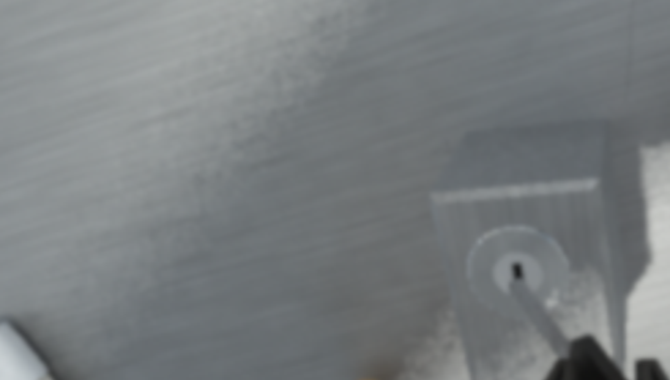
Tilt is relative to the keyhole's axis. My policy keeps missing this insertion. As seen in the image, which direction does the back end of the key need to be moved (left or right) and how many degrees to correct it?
Left, 32.0 degrees
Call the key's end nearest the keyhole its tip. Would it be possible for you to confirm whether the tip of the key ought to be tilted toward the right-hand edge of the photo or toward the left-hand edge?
It ought to be tilted toward the right-hand edge.
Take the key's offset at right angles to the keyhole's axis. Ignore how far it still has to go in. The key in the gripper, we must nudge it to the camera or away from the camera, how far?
Away from the camera, 2.5 mm.
